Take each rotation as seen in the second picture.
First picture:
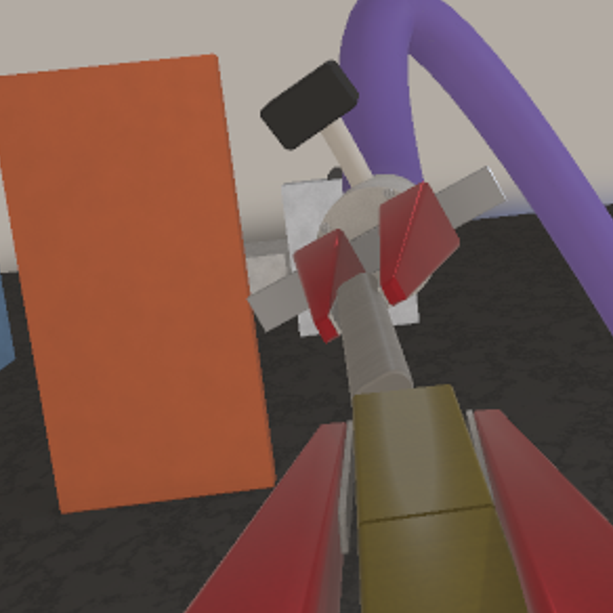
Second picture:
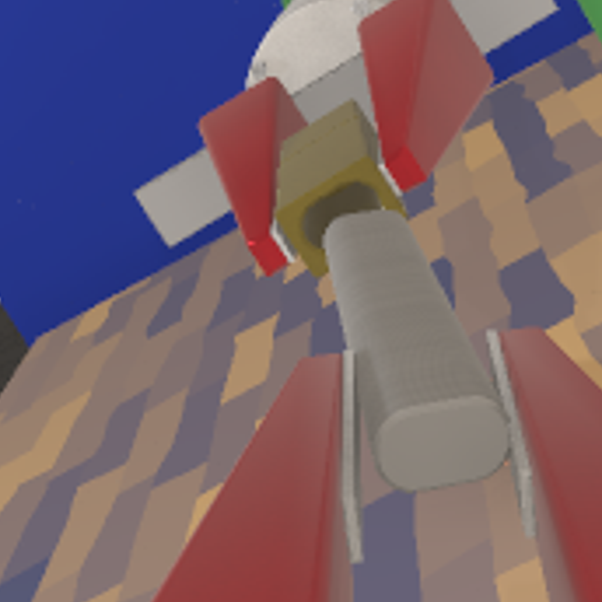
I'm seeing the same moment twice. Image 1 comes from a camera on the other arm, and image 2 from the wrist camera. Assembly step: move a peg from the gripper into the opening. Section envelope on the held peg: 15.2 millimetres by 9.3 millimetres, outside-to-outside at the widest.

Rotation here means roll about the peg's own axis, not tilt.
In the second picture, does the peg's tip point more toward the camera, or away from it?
away
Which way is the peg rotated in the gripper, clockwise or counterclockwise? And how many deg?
0 degrees
